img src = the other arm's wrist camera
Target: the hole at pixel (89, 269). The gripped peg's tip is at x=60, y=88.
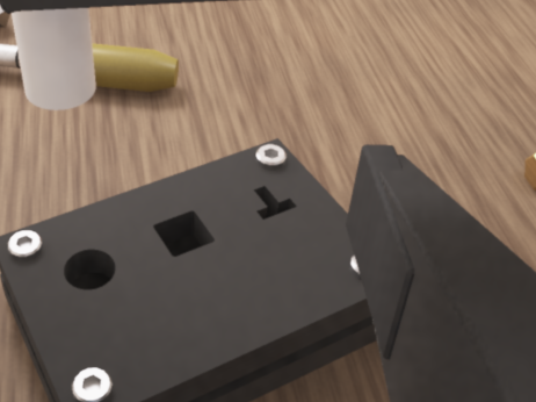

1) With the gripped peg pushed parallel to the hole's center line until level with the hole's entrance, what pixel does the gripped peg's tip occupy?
x=89, y=310
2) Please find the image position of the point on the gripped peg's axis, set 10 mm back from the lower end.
x=52, y=23
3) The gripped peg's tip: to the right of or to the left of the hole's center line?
left
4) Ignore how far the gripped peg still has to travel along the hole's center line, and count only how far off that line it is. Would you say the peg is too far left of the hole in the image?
Yes
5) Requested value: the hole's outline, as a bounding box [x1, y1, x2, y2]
[63, 249, 115, 289]
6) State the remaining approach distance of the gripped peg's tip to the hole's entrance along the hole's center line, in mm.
50.3 mm
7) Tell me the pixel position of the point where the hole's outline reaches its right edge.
x=115, y=265
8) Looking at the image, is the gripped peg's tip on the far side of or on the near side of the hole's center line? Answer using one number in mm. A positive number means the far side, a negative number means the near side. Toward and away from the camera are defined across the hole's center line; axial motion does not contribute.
-9.6
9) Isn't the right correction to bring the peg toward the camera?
No
